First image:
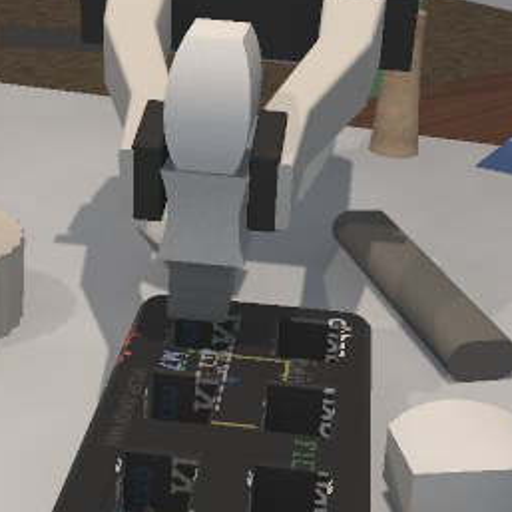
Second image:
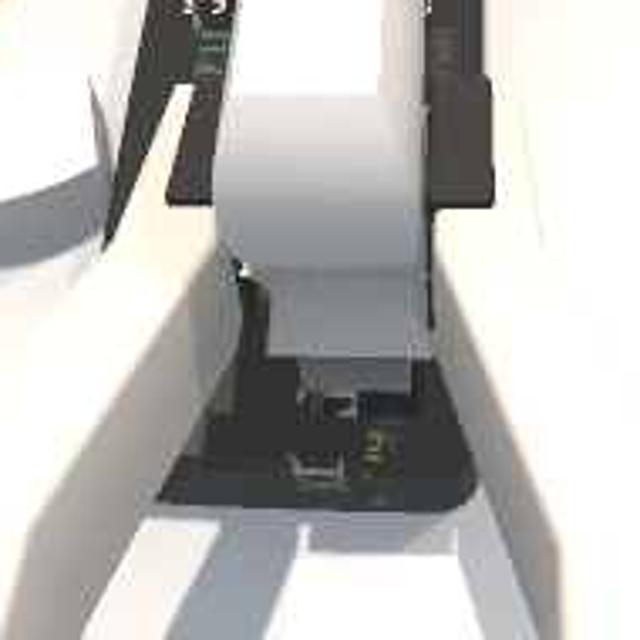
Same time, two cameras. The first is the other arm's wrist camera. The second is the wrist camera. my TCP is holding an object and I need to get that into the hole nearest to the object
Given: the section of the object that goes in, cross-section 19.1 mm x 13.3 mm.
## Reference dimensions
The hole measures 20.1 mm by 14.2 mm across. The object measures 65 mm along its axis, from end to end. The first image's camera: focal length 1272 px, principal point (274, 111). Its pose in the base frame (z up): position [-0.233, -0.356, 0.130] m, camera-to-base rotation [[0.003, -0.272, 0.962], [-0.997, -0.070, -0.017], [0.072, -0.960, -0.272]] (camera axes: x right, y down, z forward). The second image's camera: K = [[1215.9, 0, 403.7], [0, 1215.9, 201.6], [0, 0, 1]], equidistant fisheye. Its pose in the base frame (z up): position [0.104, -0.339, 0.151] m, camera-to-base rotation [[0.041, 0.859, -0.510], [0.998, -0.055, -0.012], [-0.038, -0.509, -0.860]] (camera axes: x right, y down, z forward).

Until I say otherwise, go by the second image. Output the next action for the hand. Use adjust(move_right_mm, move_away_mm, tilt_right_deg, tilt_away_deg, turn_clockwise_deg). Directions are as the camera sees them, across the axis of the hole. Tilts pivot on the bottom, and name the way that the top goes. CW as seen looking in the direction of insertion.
adjust(0.0, 0.0, 0, 0, 0)
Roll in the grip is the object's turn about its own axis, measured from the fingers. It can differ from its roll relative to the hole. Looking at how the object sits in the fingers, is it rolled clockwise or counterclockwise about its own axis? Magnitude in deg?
0°
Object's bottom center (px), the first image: (201, 303)
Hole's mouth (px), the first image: (200, 327)
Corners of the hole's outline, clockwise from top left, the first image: (176, 306), (235, 312), (225, 350), (163, 343)
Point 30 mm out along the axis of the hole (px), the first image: (207, 206)
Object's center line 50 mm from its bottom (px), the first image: (214, 94)
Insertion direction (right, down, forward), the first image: [-0.07, 0.96, 0.27]
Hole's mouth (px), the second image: (365, 344)
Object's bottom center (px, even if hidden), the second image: (362, 326)
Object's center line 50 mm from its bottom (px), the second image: (326, 106)
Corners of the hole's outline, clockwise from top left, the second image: (318, 278), (419, 279), (415, 414), (308, 412)
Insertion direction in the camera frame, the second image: [0.04, 0.51, 0.86]
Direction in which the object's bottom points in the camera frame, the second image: [0.04, 0.51, 0.86]
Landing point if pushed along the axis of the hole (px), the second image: (365, 344)
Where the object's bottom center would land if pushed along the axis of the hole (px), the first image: (200, 327)
